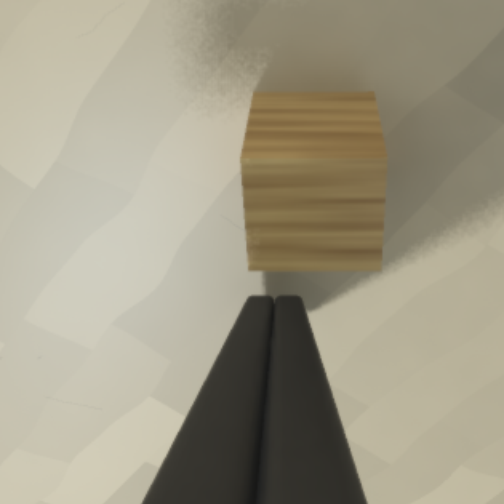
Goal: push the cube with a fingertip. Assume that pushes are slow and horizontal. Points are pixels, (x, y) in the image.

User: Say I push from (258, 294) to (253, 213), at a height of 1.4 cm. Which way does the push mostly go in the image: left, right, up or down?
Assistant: up

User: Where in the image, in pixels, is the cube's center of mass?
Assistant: (314, 177)

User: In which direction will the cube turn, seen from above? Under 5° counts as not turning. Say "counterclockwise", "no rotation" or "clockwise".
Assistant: clockwise
